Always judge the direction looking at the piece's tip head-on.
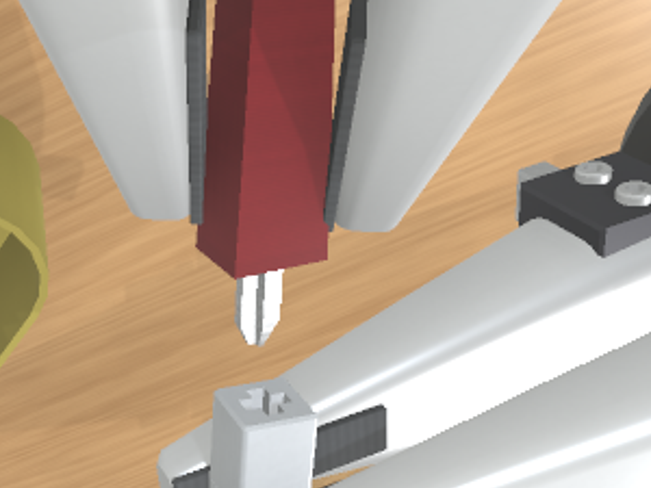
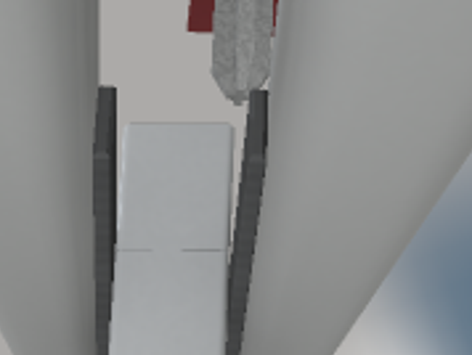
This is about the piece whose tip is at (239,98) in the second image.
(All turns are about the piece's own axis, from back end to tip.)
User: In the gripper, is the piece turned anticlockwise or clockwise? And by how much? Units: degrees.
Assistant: 31.4° clockwise
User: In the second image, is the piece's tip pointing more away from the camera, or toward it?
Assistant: toward
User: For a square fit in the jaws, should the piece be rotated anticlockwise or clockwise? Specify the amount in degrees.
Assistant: 31.4° anticlockwise
